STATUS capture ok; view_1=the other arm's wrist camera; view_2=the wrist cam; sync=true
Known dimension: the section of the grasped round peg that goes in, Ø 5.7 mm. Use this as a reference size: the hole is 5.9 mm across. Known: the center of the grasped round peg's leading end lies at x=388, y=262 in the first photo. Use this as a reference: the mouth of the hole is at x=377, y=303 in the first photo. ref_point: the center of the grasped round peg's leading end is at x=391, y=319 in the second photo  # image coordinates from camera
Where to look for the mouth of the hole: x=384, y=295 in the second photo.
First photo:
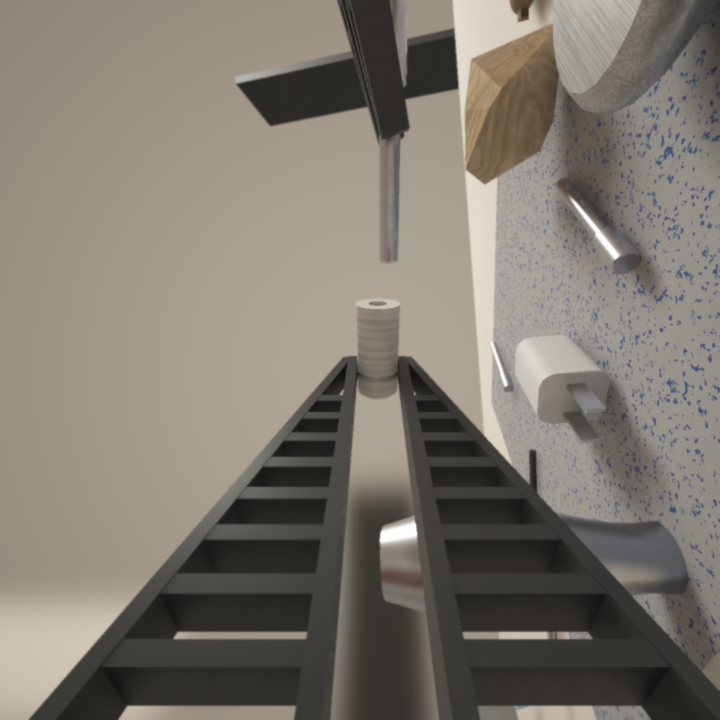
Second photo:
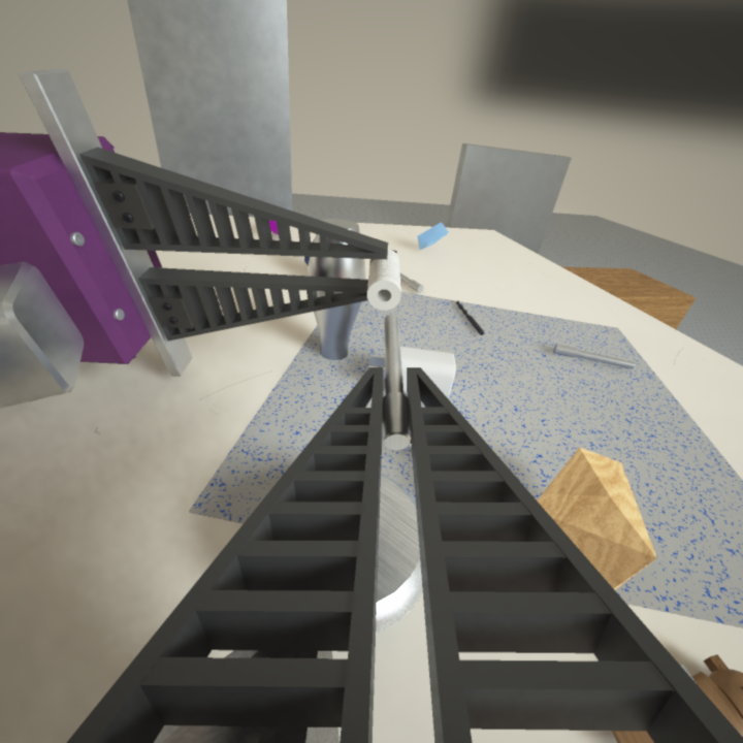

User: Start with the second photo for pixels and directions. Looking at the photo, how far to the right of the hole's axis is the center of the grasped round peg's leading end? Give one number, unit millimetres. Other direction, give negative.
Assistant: +2.8

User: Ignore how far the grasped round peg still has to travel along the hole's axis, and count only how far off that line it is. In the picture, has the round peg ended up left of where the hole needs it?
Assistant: No

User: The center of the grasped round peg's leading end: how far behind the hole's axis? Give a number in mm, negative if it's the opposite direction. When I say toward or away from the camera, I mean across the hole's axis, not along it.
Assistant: +3.4

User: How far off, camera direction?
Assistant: 3.4 mm too far from the camera.

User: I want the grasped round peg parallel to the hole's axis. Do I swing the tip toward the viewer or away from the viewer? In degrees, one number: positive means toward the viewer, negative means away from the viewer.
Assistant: 0
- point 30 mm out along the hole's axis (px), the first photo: x=378, y=196
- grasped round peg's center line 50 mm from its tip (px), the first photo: x=390, y=54
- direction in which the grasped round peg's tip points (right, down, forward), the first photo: [0.01, 0.92, 0.39]
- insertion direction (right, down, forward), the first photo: [0.00, 0.91, 0.41]
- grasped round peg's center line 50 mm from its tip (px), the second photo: x=395, y=416
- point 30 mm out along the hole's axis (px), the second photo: x=384, y=340
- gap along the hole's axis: 11.9 mm
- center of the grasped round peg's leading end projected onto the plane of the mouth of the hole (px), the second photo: x=391, y=302
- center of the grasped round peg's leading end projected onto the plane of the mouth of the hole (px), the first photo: x=388, y=301
